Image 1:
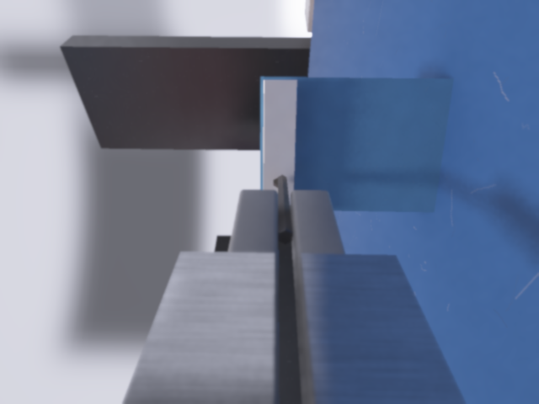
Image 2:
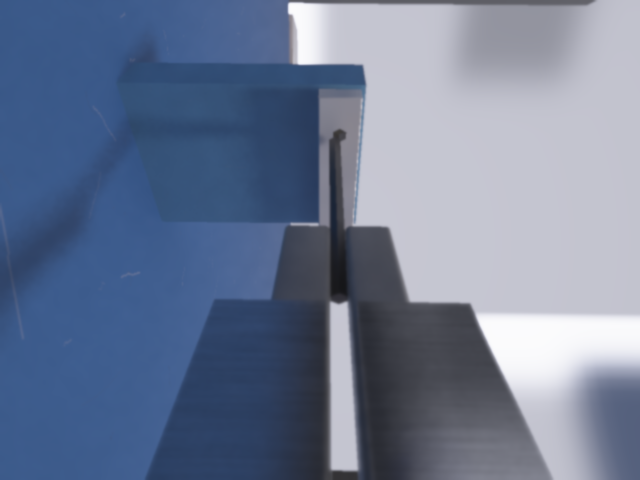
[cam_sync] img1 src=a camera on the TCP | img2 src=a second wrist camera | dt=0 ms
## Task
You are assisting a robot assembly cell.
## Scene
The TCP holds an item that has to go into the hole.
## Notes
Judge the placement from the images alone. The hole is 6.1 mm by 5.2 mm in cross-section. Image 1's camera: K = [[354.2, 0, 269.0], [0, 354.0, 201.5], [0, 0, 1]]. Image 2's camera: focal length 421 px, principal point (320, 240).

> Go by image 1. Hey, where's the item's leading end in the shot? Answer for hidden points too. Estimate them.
(282, 179)
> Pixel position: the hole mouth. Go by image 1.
(278, 182)
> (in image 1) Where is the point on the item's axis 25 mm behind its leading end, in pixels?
(282, 191)
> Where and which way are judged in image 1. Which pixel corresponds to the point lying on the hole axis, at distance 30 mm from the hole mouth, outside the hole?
(278, 198)
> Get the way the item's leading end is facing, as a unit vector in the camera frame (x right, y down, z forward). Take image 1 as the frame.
[0.02, -0.28, 0.96]
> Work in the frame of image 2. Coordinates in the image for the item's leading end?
(334, 142)
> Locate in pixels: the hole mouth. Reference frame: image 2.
(339, 135)
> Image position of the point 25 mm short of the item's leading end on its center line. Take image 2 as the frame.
(335, 177)
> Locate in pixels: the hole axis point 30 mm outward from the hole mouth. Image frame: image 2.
(341, 178)
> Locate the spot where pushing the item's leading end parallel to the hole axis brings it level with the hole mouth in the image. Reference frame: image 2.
(334, 140)
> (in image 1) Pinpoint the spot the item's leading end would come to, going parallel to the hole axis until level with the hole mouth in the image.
(282, 178)
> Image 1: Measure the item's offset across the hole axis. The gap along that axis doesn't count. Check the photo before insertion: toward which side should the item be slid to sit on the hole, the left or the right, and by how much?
The left, 2.0 mm
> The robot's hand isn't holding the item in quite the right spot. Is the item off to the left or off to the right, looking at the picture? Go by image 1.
It's off to the right.
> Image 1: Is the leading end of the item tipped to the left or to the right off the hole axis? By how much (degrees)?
0°
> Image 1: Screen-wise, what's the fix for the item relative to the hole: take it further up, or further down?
Take it further down on the screen.
